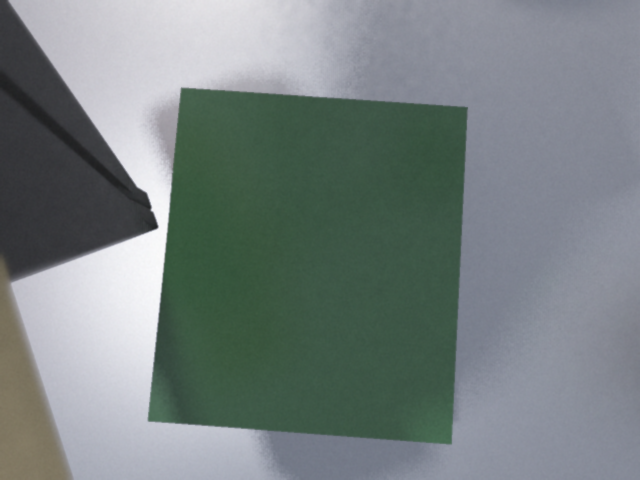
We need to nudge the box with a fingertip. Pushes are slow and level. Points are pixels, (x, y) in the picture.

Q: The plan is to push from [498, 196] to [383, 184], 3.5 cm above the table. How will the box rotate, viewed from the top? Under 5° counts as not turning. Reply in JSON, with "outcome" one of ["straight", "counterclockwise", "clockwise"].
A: {"outcome": "counterclockwise"}
